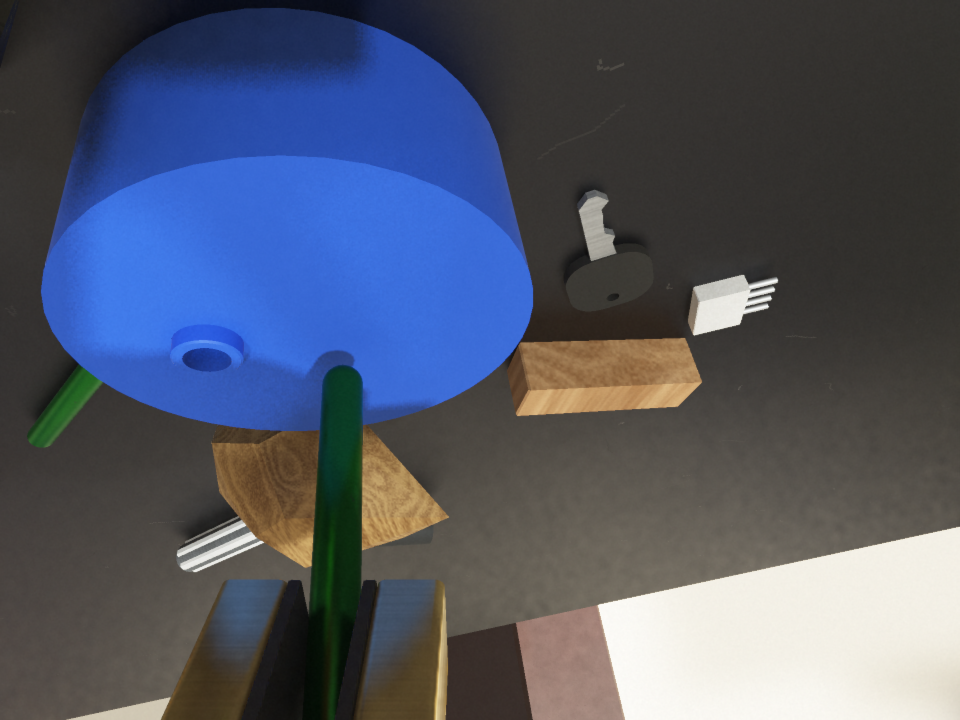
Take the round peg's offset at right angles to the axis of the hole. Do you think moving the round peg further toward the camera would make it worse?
No
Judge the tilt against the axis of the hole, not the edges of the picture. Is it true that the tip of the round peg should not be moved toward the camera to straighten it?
No
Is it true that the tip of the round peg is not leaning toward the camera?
Yes
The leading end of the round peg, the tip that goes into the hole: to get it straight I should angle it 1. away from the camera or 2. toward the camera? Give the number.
2
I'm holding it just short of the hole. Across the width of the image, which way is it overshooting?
To the right.
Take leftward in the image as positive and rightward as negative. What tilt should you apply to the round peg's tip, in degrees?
5°
